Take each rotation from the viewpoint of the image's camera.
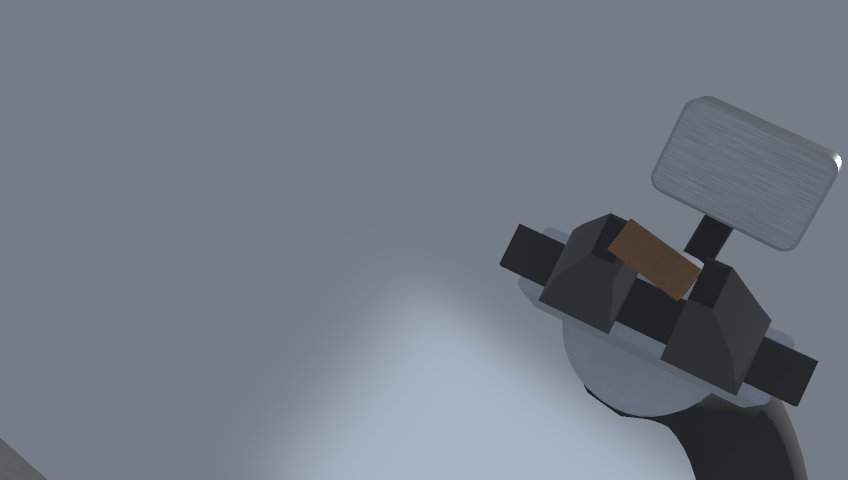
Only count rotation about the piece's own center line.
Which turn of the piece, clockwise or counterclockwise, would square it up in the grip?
counterclockwise
